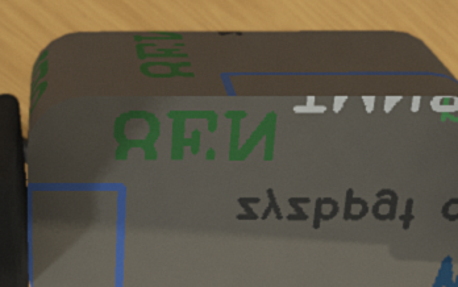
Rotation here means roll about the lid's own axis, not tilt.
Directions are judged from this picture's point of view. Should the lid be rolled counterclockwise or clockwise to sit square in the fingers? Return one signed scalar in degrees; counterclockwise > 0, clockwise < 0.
4
